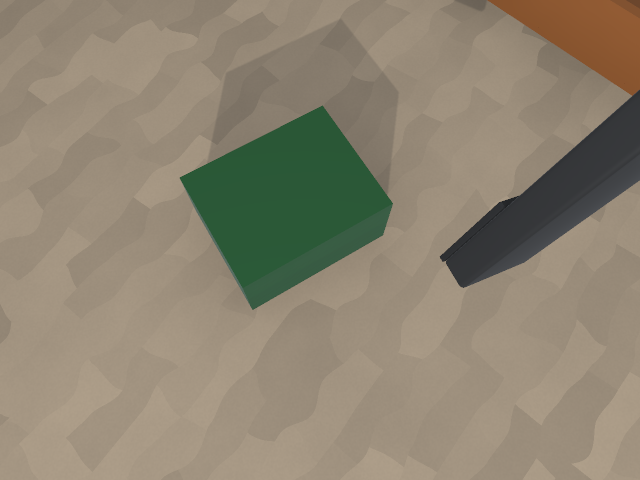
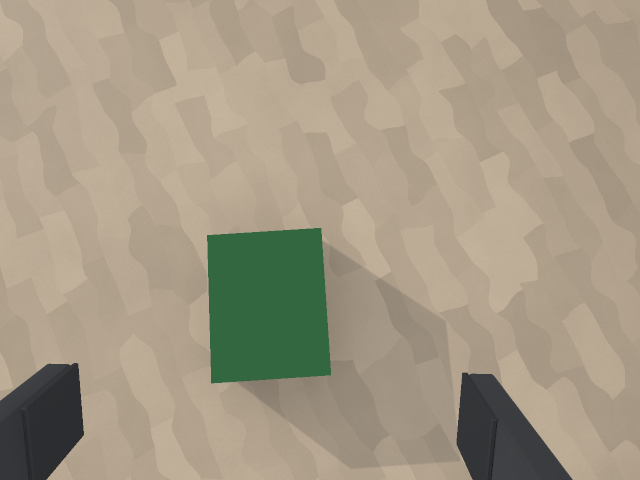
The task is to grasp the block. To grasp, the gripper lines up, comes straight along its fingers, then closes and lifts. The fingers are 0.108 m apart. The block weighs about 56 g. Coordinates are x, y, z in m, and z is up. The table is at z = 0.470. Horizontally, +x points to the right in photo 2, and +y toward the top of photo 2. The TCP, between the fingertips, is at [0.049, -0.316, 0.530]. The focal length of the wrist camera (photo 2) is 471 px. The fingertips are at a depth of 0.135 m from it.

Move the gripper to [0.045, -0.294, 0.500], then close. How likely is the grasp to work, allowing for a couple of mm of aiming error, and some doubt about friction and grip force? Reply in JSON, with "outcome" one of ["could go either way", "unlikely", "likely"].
{"outcome": "could go either way"}

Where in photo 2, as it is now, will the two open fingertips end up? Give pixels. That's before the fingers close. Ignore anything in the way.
[116, 320] and [418, 327]

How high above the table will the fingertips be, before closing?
0.030 m
